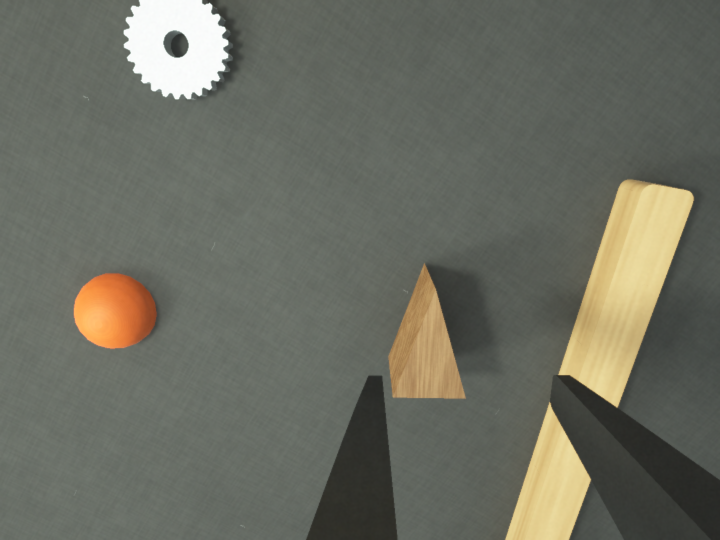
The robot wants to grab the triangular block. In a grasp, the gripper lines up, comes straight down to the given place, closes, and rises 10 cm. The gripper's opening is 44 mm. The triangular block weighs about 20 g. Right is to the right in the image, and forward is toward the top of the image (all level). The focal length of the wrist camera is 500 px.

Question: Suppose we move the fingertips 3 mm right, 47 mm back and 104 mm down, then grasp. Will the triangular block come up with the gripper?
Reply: Yes.

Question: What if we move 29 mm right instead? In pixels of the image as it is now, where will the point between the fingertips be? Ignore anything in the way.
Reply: (577, 389)
